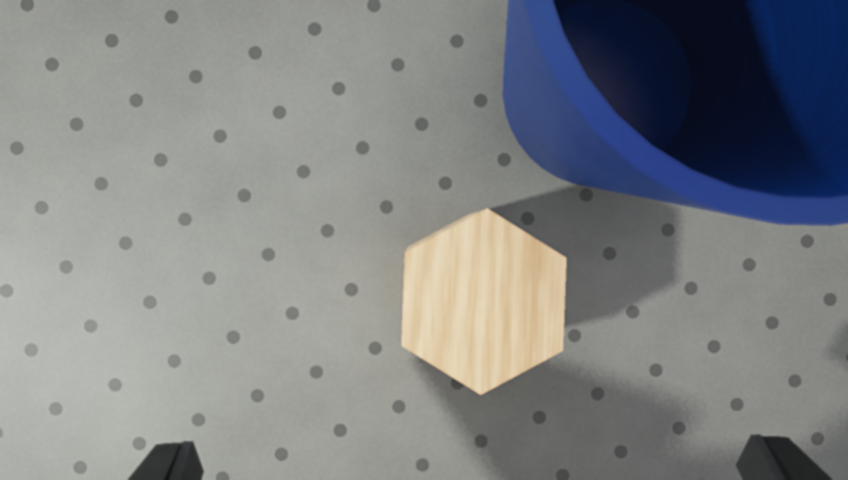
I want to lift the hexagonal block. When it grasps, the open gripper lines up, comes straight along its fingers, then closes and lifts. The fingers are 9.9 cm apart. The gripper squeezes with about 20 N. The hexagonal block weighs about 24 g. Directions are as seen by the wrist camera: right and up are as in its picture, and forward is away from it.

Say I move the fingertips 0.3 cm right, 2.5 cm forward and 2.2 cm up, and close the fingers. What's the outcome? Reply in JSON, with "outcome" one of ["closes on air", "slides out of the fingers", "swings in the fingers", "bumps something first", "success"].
{"outcome": "success"}
